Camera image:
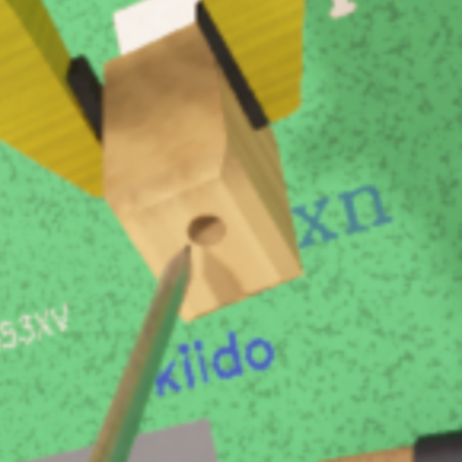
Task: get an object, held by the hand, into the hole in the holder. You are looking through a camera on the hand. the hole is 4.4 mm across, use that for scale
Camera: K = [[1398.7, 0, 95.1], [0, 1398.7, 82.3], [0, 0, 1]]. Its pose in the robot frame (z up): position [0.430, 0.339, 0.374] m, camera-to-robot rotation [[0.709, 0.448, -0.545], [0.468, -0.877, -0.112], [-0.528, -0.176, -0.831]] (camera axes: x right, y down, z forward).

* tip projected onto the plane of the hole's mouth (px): (186, 229)
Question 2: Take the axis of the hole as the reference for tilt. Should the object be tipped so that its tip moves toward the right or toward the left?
Its tip should move toward the left.
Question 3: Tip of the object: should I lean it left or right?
Left.
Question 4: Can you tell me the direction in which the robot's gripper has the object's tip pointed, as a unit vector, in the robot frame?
[-0.48, 0.45, -0.75]
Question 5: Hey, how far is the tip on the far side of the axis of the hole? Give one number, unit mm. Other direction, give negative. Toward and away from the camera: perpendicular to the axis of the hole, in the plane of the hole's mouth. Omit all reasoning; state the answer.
-0.4
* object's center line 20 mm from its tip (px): (144, 362)
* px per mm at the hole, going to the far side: 7.2
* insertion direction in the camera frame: [0.00, -0.51, 0.86]
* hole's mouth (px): (206, 230)
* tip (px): (188, 245)
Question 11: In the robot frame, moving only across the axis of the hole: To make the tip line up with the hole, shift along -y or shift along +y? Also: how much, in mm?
+y, 0.9 mm
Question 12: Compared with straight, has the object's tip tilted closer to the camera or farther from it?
Farther from the camera.
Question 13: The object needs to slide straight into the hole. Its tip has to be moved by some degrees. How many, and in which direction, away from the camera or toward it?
3 degrees, toward the camera.
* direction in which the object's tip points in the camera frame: [0.27, -0.48, 0.84]
